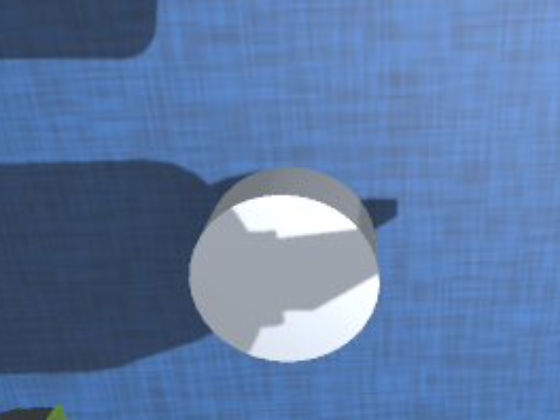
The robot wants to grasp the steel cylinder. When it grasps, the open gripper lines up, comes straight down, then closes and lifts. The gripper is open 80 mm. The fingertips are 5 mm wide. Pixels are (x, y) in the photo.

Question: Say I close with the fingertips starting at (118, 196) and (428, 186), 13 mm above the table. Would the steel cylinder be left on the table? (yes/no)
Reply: yes
